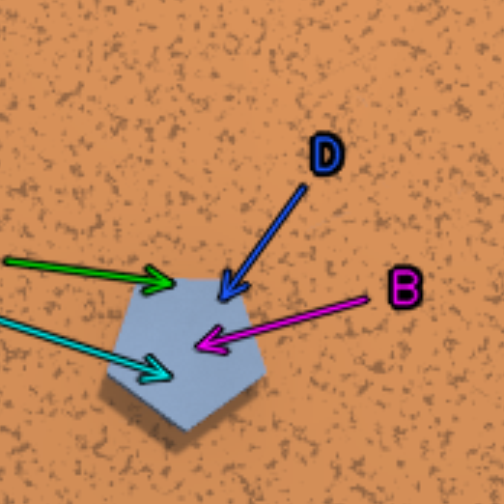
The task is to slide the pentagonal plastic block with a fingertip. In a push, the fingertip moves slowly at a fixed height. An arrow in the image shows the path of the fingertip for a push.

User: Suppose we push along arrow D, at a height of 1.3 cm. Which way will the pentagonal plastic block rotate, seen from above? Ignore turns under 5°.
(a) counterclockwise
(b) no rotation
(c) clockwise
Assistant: b
